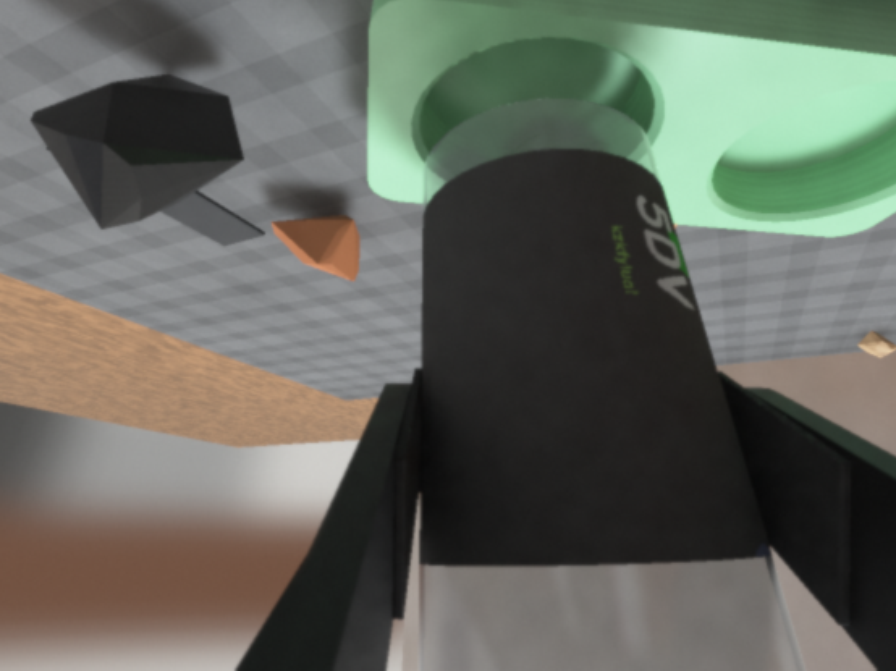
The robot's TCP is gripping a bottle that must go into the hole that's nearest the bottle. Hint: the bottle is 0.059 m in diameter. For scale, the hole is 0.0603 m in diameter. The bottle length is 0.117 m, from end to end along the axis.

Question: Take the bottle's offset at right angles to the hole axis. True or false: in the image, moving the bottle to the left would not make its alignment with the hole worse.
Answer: False
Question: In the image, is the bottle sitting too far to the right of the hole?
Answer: No
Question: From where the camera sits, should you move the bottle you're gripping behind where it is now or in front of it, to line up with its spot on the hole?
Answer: In front
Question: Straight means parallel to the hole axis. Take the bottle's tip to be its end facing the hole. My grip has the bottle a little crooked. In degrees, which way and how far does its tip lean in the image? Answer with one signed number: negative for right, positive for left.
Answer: 2°
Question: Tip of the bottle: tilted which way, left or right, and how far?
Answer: 2° to the left
